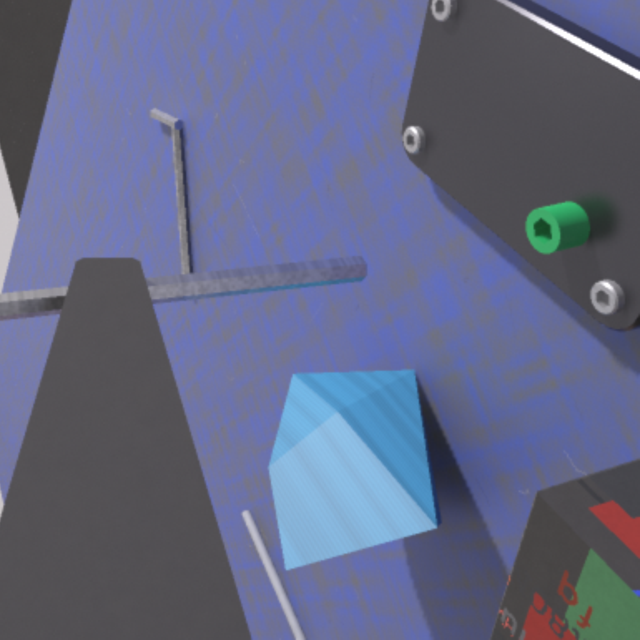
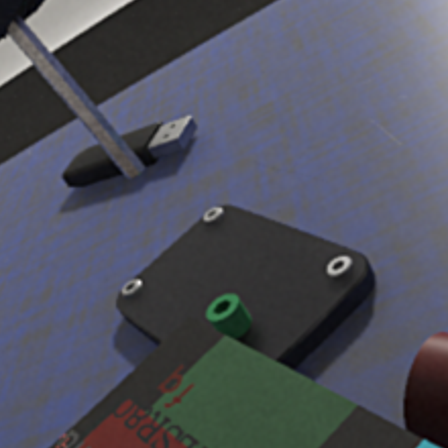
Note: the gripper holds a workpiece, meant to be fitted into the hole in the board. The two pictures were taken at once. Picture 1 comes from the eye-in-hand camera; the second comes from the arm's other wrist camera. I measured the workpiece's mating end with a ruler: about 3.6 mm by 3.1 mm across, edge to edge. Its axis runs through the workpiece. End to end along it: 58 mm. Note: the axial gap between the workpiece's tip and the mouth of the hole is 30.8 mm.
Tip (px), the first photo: (362, 268)
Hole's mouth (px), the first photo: (542, 231)
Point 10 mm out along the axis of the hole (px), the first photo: (485, 244)
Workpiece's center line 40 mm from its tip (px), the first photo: (73, 299)
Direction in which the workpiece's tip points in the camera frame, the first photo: [0.99, -0.10, 0.12]
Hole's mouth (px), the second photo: (222, 307)
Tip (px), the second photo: (137, 173)
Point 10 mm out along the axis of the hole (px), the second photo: (195, 267)
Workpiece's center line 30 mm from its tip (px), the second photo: (20, 32)
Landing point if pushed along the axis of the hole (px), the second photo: (227, 303)
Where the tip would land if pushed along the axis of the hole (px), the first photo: (546, 226)
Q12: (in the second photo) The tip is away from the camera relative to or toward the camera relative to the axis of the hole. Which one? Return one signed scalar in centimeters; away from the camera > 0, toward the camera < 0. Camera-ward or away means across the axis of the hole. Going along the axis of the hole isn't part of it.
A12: 0.0
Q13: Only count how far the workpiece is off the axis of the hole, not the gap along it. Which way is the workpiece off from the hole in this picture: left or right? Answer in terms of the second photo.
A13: right
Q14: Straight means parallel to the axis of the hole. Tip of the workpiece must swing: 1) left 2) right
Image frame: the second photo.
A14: 1
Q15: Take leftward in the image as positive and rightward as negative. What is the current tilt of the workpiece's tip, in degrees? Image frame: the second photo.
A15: -3°
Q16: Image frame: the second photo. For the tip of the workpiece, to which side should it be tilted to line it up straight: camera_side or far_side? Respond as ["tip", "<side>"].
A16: ["tip", "far_side"]
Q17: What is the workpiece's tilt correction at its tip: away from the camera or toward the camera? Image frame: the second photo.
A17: The tip needs 10° away from the camera.
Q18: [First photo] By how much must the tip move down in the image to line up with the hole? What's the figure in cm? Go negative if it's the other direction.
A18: 0.1
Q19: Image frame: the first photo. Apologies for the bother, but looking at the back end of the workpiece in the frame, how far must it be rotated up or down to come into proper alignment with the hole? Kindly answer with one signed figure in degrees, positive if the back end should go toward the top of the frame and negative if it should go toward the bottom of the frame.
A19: -6°
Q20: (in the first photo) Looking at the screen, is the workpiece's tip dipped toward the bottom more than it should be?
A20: Yes
